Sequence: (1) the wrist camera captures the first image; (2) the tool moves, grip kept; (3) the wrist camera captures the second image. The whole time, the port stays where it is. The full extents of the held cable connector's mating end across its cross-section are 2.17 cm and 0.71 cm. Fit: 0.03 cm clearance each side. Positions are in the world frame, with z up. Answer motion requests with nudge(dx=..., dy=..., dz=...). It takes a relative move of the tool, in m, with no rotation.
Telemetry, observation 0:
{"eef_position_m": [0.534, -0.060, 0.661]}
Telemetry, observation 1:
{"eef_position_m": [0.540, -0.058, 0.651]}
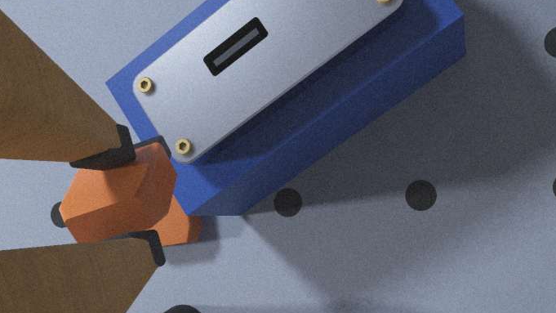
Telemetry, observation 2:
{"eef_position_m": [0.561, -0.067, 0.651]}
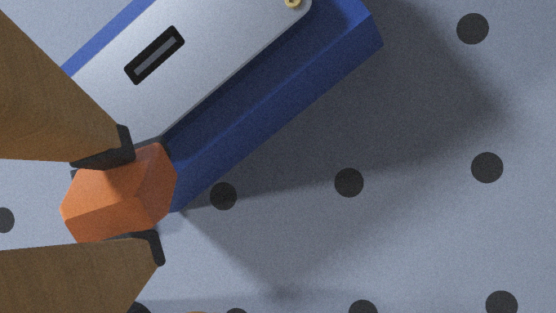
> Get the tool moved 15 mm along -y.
nudge(dx=0.000, dy=-0.015, dz=0.000)
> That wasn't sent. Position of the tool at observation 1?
[0.540, -0.058, 0.651]
